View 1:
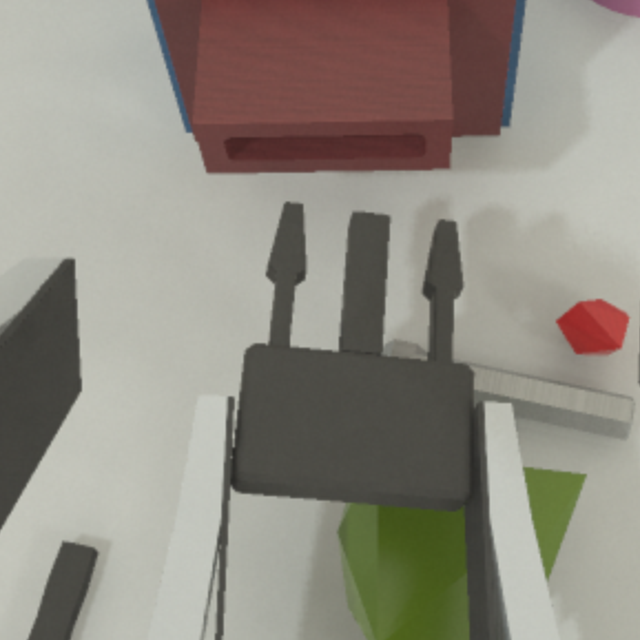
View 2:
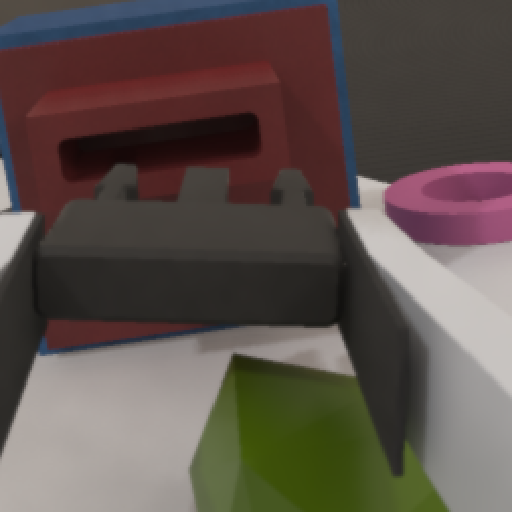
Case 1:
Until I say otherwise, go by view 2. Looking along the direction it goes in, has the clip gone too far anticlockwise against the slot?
No
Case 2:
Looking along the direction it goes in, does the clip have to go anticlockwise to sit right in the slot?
Yes
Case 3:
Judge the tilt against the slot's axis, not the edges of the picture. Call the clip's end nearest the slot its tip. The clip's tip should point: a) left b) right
a
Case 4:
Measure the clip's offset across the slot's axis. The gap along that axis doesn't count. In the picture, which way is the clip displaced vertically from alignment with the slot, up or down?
Down
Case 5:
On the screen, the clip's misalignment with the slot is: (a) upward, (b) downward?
(b) downward
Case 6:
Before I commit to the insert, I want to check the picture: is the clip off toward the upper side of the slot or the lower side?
It's off toward the lower side in the picture.
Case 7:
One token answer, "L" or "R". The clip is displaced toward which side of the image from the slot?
R
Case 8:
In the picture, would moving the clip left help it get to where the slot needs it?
Yes
